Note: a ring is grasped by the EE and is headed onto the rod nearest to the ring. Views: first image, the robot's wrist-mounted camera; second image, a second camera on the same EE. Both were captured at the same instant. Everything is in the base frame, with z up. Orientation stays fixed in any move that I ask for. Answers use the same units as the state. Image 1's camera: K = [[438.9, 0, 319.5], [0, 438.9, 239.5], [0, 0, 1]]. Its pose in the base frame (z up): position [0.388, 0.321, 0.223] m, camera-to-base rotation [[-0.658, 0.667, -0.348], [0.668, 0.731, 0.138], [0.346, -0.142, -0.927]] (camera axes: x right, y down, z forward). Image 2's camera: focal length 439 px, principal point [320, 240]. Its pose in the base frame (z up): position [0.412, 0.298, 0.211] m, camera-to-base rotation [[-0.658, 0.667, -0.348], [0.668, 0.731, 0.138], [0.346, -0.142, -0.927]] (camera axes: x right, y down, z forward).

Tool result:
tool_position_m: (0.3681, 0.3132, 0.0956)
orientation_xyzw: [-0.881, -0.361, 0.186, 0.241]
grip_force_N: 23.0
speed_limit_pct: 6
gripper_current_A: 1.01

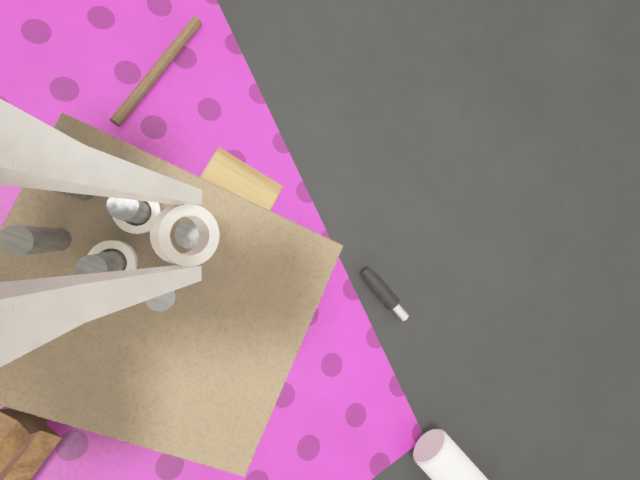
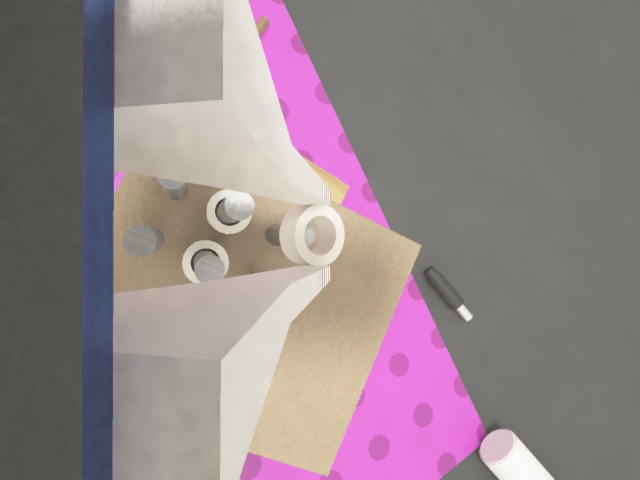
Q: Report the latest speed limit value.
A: 6%
